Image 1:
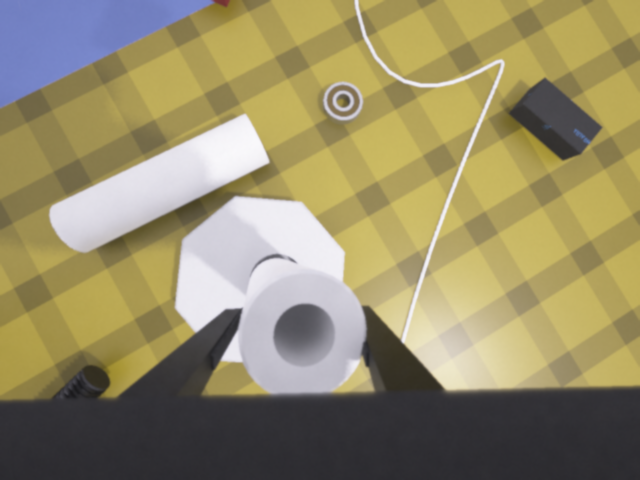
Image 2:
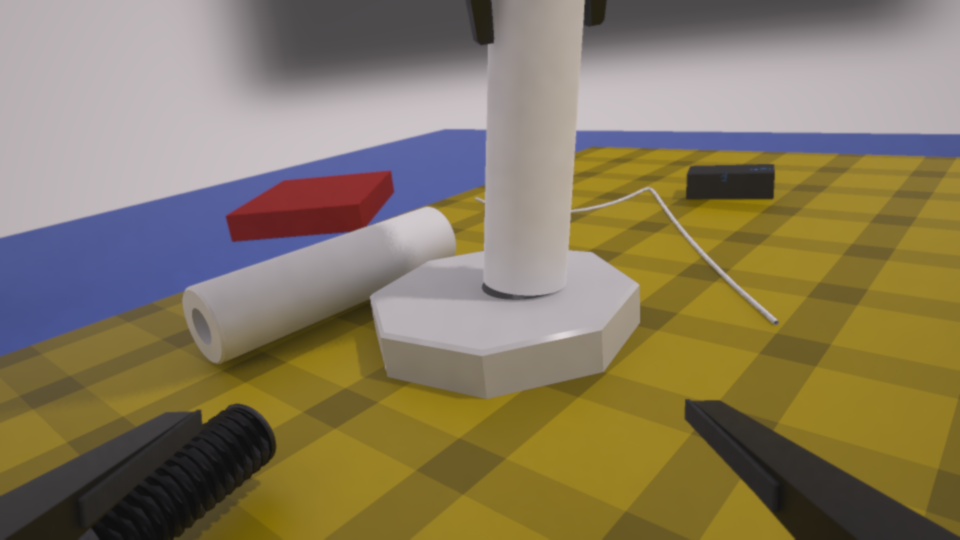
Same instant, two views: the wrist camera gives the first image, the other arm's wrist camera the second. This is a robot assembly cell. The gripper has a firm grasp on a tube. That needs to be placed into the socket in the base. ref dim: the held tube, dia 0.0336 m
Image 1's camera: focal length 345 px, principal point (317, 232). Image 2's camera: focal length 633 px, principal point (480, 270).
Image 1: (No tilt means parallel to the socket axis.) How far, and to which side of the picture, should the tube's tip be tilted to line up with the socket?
7° to the right
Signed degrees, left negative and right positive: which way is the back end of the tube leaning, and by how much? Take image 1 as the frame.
+7°
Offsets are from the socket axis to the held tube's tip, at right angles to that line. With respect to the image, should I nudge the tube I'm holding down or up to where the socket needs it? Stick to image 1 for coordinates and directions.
up
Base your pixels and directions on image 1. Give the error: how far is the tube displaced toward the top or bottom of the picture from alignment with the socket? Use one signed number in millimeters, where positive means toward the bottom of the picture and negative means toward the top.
+3 mm
